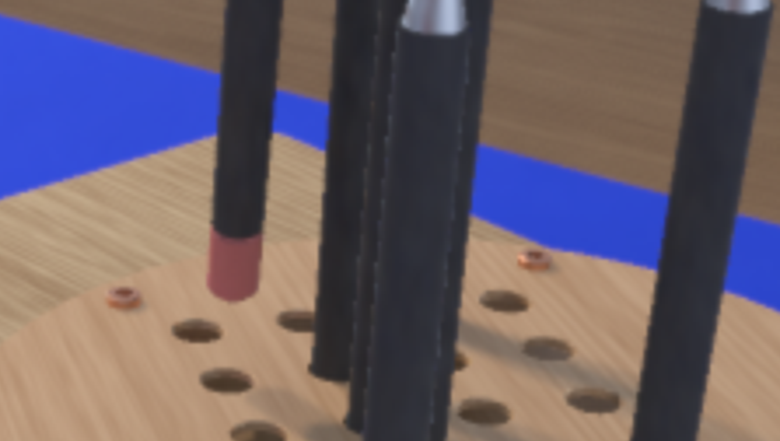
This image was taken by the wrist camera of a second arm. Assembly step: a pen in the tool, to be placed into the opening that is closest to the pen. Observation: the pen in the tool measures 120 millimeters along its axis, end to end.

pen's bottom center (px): (232, 290)
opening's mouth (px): (227, 380)
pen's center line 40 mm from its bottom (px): (250, 52)
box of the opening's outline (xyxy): [201, 367, 254, 392]
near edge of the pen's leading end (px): (231, 302)
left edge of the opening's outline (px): (200, 379)
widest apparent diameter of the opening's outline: 54 px
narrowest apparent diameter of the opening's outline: 25 px
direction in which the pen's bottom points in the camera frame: [0.00, 0.74, 0.67]
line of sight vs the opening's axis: 62°
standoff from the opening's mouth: 15 mm
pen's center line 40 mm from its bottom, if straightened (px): (244, 28)
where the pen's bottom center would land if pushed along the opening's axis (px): (228, 380)
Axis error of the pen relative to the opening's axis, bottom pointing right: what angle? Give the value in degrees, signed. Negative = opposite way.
-1
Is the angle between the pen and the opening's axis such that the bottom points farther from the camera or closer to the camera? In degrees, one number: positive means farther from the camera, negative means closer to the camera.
11
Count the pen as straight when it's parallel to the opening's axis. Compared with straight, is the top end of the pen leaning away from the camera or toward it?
Toward
